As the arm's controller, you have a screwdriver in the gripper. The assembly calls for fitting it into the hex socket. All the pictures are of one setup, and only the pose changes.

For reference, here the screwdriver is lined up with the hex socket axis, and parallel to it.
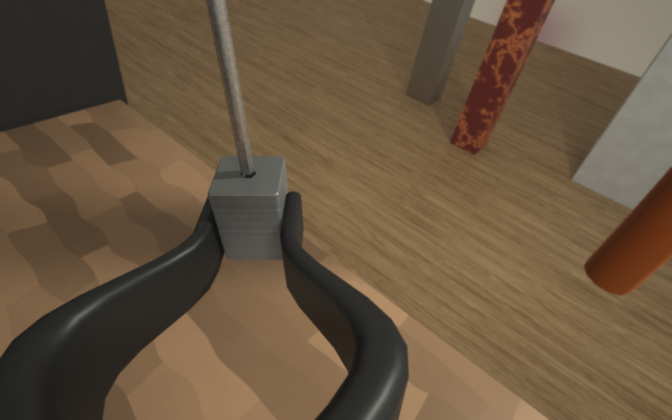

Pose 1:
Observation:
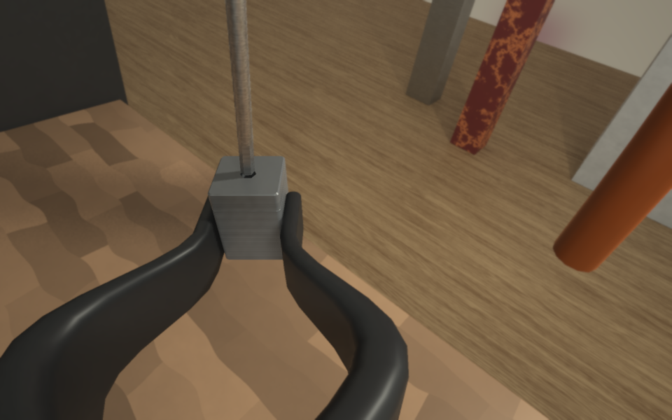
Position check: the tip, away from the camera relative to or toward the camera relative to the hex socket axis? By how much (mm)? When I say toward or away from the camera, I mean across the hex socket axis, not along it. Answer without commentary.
0.1 mm toward
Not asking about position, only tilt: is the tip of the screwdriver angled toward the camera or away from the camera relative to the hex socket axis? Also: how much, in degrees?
10° away
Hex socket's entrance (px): (248, 173)
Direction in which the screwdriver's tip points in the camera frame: [-0.12, 0.63, 0.76]
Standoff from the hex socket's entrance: 0.8 mm

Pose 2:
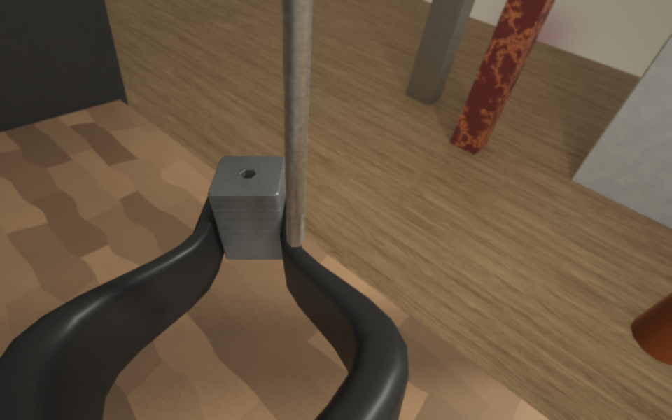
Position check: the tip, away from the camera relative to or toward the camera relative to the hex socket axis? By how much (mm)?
28.5 mm toward
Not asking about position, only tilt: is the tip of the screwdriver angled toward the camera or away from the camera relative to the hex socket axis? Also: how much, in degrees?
7° away
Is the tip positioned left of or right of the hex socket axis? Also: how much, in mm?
8.2 mm right
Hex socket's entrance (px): (248, 173)
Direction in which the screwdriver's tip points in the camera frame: [-0.08, 0.66, 0.74]
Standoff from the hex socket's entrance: 2.2 mm

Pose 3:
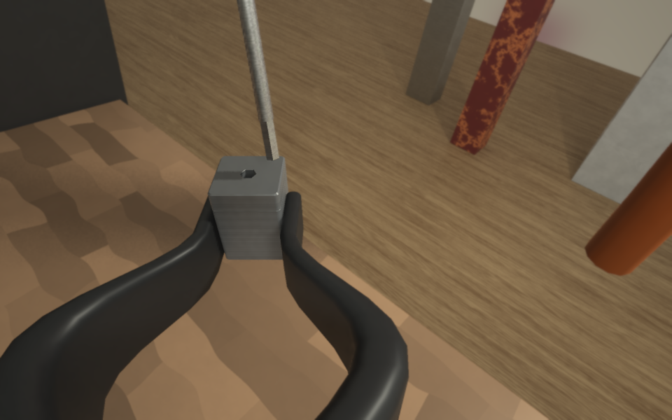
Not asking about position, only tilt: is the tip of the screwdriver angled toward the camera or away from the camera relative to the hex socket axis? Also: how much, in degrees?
11° toward
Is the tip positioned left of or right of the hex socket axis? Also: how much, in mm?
6.7 mm right
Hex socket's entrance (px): (248, 173)
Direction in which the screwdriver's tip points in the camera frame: [0.07, 0.85, 0.53]
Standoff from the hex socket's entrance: 4.8 mm

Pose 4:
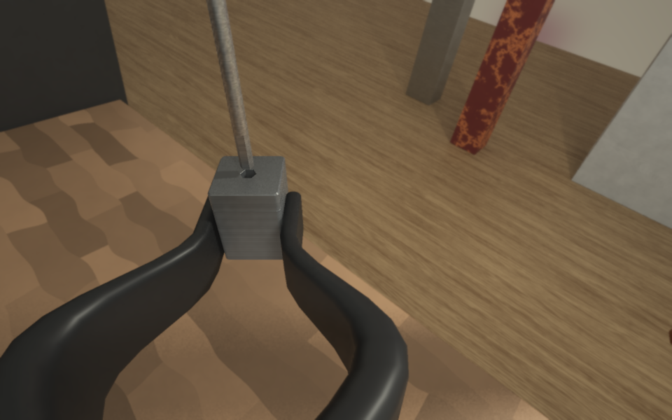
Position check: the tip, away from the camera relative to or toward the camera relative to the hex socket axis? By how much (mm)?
0.1 mm away
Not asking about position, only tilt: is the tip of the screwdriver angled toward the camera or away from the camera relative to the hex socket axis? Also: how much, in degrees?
0°
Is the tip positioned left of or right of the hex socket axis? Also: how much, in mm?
0.1 mm right
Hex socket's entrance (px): (248, 173)
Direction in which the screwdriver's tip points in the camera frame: [0.00, 0.74, 0.67]
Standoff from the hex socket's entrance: 2.2 mm

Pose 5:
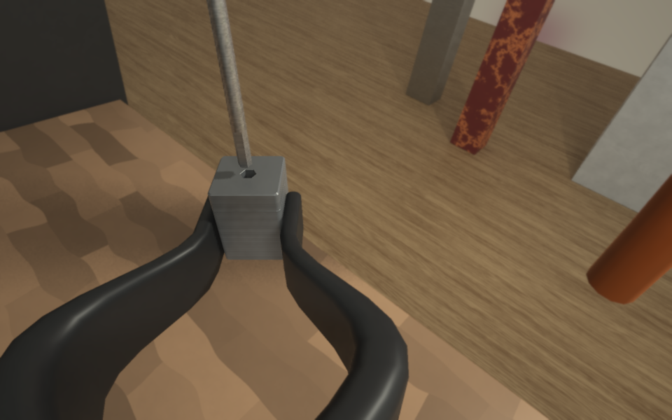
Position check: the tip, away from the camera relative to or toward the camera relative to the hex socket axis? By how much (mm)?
0.1 mm away
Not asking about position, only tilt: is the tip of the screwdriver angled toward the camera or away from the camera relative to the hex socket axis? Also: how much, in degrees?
2° toward
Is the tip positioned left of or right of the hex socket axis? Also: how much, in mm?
0.2 mm left
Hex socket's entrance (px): (248, 173)
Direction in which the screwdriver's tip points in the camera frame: [0.00, 0.76, 0.65]
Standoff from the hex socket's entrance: 2.9 mm
